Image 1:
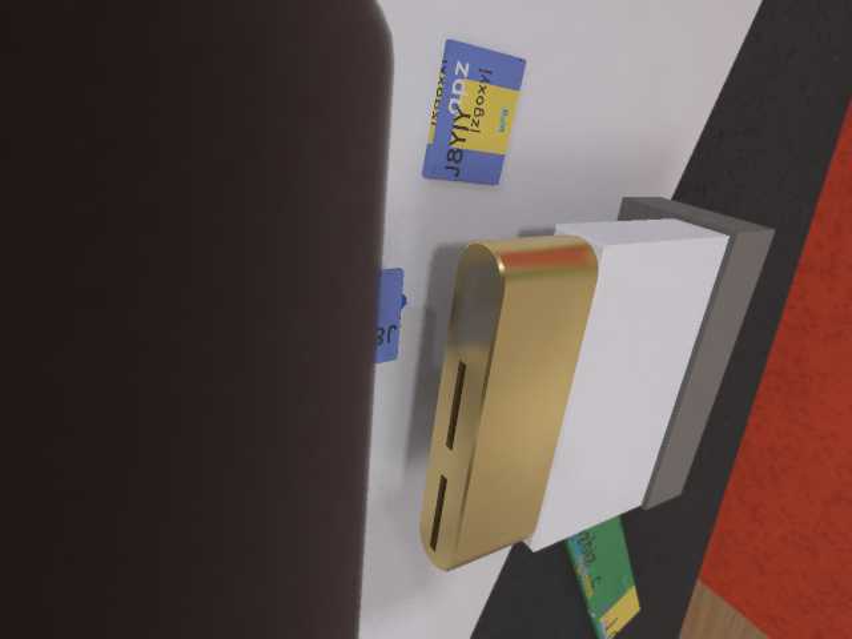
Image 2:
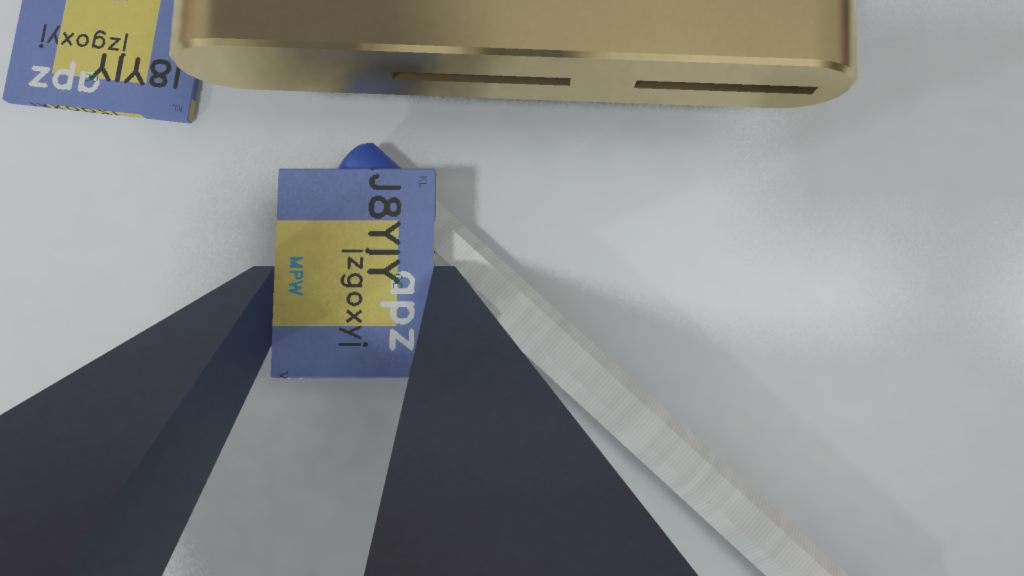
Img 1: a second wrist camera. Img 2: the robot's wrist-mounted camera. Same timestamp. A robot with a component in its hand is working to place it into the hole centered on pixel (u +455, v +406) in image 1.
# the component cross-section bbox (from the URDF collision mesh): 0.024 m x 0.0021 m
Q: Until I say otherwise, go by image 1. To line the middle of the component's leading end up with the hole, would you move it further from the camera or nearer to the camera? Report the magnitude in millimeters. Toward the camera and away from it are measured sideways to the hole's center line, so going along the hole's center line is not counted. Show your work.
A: Image 1: leading end at [398, 314], hole at [455, 406]
Image 2: leading end at [357, 170], hole at [480, 78]
Let g be the gap along the axis, d the offset away from image 1's camera, and s the offset downward in image 1
s ≈ -24.9 mm
In image 1 it looks 8.2 mm out along the axis: 0.83 g + 0.55 d + 0.06 s = 8.2
In image 2 it looks -18.3 mm across the axis (right is positive): 0.57 d + 0.82 s = -18.3
Solving: g = 9.2 mm, d = 3.7 mm
Answer: 3.7 mm nearer

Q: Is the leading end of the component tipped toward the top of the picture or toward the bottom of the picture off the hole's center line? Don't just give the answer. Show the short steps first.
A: Leading end at [398, 314]
10 mm back along its center line: [362, 320]
If it were straight, that would be at [362, 319]
The difference has a component of 1.4 px toward the bottom of the picture
At about 4.19 px/mm, that's 1.4 / 4.19 = 0.3 mm
Its tail end leans asin(0.3 / 10) = 2° that way, so its leading end points toward the top of the picture
Answer: up

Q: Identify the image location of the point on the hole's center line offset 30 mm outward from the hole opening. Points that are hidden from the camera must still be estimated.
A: [345, 433]

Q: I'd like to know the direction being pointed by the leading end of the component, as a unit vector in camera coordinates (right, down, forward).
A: [0.84, -0.15, 0.52]

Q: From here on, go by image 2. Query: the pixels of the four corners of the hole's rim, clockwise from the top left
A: [389, 71], [571, 78], [569, 85], [392, 79]

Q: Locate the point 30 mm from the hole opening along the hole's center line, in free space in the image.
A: [471, 294]

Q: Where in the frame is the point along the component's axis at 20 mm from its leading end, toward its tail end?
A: [354, 298]

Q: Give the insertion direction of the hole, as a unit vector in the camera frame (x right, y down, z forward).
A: [0.04, -0.99, 0.14]

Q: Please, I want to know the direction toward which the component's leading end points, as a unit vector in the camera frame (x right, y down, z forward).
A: [0.00, -0.99, 0.14]

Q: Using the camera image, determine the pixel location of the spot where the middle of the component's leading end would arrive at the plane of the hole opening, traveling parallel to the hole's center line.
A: [361, 113]

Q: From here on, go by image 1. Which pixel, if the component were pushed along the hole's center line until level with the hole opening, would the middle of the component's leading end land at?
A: [429, 310]
